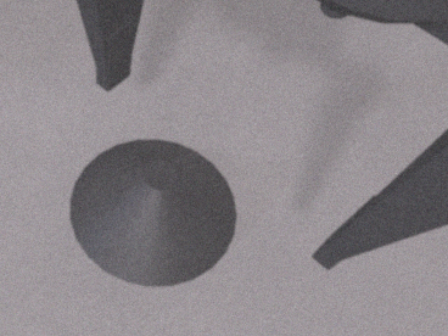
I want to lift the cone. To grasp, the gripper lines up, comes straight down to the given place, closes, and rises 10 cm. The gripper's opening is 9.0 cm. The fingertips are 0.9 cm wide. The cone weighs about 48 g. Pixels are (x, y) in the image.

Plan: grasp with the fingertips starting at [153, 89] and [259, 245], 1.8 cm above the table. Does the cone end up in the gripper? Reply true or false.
false
